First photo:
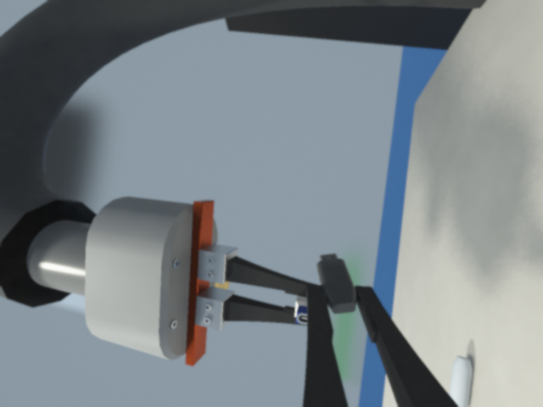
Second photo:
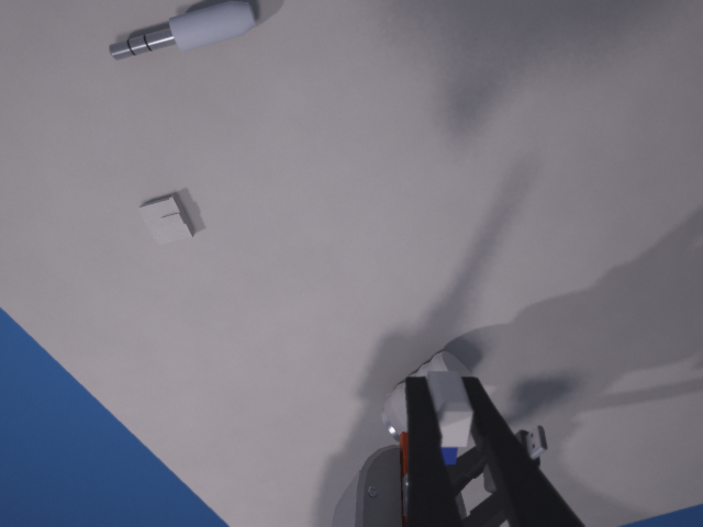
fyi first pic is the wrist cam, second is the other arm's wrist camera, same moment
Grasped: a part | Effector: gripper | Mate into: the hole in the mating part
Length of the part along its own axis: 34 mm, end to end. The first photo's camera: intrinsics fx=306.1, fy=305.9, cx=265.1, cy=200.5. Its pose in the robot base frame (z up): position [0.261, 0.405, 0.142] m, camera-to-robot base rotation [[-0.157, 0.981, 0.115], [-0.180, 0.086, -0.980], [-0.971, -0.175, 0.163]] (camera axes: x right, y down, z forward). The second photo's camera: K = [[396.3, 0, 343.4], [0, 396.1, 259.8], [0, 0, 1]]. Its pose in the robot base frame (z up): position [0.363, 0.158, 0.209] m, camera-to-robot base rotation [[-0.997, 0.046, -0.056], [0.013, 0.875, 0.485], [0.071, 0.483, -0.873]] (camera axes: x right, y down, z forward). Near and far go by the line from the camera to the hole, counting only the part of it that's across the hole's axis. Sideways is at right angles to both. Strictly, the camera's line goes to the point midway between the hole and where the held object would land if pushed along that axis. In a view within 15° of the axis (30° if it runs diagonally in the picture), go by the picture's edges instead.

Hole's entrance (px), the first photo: [308, 319]
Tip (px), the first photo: [327, 256]
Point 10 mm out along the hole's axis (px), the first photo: [306, 329]
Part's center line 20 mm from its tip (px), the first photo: [336, 283]
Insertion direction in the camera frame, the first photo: [0.21, -0.08, 0.97]
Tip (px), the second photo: [542, 436]
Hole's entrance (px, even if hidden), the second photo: [440, 447]
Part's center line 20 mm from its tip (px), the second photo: [509, 464]
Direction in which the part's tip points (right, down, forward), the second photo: [0.26, -0.74, -0.61]
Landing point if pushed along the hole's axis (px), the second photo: [545, 429]
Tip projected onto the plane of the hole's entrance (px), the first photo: [327, 254]
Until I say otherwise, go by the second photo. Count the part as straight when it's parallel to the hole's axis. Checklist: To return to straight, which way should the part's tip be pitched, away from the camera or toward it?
The tip should be pitched 3.2° away from the camera.
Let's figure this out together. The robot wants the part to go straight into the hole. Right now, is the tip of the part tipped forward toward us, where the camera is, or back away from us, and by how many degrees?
Forward toward us, 3.2 degrees.
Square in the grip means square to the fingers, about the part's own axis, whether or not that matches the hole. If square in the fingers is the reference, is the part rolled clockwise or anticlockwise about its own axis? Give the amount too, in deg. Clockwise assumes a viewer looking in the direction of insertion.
9.0 deg anticlockwise
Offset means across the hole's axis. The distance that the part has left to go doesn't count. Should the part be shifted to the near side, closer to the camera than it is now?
Yes
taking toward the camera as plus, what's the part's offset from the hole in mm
-20.7 mm
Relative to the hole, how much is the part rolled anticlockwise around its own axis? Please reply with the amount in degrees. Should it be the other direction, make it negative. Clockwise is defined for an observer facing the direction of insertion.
11.2
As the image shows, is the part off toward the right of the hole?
Yes
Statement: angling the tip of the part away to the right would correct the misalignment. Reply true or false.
false
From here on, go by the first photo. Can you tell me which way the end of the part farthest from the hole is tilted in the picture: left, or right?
Right
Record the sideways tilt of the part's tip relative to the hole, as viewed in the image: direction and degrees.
Left, 12.4°
